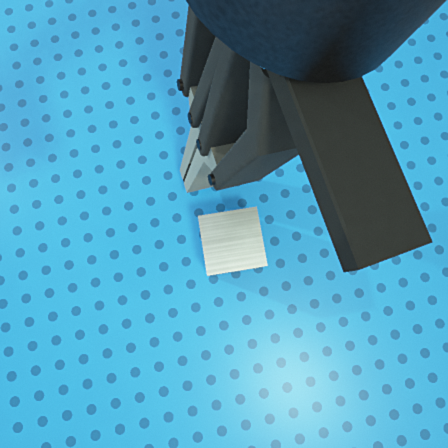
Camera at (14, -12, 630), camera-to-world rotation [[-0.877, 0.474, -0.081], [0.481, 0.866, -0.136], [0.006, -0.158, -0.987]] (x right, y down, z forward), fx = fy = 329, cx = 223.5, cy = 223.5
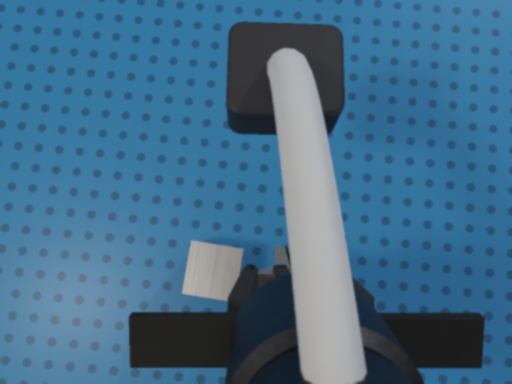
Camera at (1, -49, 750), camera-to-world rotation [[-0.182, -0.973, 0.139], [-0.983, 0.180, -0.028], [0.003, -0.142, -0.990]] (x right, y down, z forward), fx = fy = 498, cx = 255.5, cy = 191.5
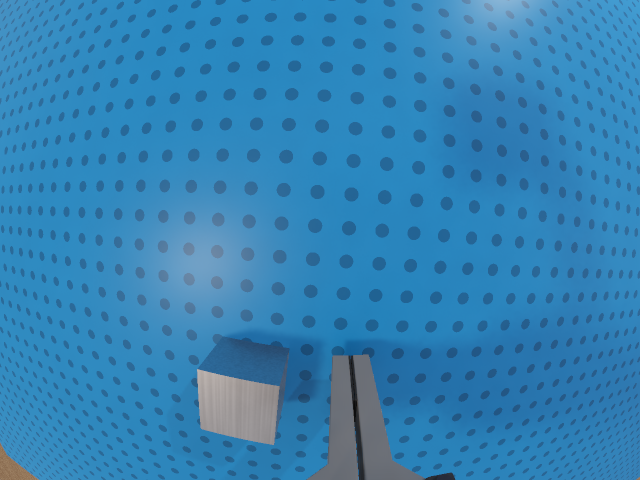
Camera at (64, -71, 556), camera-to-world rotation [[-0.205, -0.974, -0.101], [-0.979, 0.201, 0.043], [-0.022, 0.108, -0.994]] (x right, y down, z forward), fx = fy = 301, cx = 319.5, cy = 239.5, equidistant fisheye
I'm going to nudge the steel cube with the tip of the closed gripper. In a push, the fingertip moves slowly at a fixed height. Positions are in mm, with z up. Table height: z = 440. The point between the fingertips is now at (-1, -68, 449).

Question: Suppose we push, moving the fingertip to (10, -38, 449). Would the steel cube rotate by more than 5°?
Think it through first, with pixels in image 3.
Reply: The push goes from (349, 370) to (272, 359).
In image 3, it goes mostly left.
The center of mass is at (245, 389). Projected to the push's height, it's at (249, 381).
The push's line passes above the center of mass.
Pushing left, above the center of mass, turns it counterclockwise.
Answer: Yes

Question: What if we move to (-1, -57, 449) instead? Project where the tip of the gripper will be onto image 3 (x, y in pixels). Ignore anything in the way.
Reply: (325, 374)

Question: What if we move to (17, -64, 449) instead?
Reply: (331, 333)

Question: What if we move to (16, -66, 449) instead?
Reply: (339, 335)
